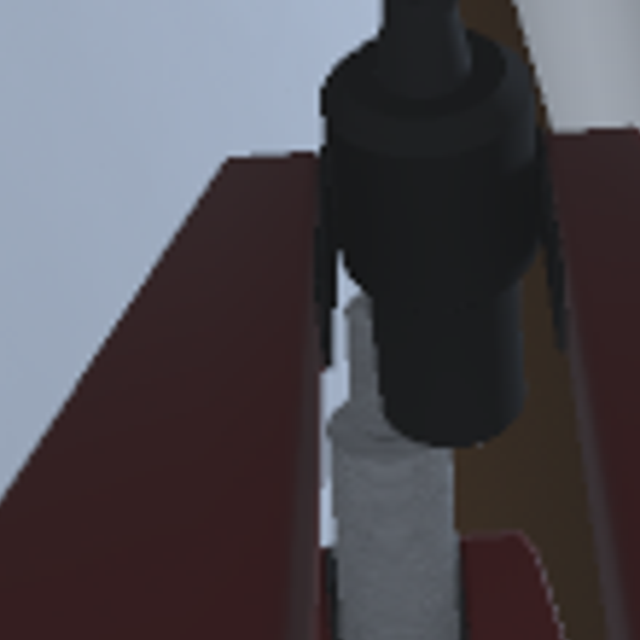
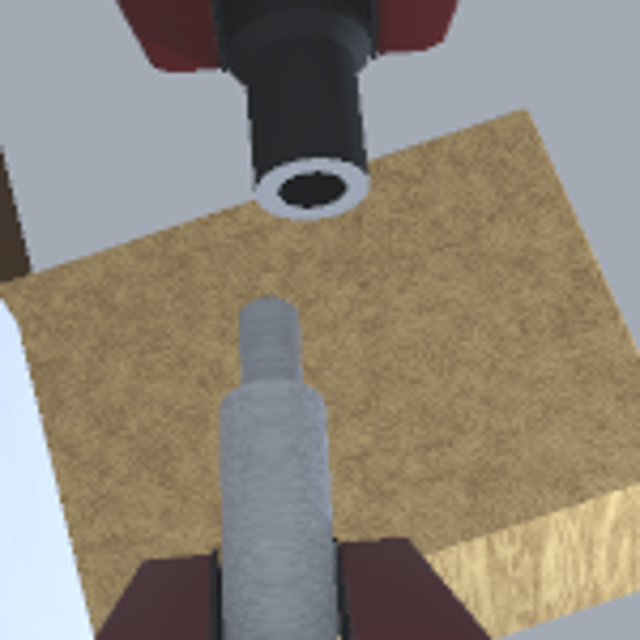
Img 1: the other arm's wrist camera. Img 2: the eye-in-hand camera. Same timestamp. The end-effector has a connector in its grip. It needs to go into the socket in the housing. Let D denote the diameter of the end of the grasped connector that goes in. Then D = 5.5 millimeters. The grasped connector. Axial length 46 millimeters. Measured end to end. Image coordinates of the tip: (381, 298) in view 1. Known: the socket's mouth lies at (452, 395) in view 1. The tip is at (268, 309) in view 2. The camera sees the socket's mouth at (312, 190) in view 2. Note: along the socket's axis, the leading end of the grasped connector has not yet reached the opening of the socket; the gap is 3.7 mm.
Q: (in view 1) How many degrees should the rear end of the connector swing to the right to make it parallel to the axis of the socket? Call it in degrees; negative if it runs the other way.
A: 2
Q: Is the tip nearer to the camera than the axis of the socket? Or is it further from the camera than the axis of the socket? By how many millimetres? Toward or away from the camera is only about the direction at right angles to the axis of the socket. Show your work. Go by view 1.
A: View 1: tip at (381, 298), socket at (452, 395)
View 2: tip at (268, 309), socket at (312, 190)
Let g be the gap along the axis, d the offset away from view 1's camera, and s the offset to the right in view 1
s ≈ -4.3 mm
In view 1 it looks -7.4 mm out along the axis: 0.71 g - 0.71 d - 0.02 s = -7.4
In view 2 it looks 10.3 mm out along the axis: 0.86 g + 0.51 d + 0.03 s = 10.3
Solving: g = 3.7 mm, d = 14.2 mm
So: Further, 14.2 mm
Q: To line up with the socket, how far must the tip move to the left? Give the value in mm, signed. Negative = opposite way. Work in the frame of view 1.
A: -4.3
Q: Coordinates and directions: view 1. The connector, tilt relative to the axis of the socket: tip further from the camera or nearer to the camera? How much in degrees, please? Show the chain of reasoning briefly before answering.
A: Tip at (381, 298)
30 mm back along its center line: (399, 623)
If it were straight, that would be at (411, 571)
The difference has a component of 55.1 px nearer to the camera
At about 9.9 px/mm, that's 55.1 / 9.9 = 5.6 mm
Its rear end leans asin(5.6 / 30) = 11° that way, so its tip points further from the camera
So: Further, 11°
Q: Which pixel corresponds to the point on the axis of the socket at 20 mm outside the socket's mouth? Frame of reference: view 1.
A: (470, 593)
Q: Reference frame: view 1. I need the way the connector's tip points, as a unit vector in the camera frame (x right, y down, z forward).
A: [-0.03, -0.91, -0.42]
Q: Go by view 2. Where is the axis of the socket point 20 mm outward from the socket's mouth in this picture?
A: (335, 409)
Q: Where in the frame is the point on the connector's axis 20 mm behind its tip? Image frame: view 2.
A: (276, 497)
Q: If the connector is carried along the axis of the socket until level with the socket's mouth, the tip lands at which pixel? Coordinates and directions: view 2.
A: (265, 273)
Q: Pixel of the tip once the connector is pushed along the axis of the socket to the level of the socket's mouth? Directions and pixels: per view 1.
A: (377, 260)
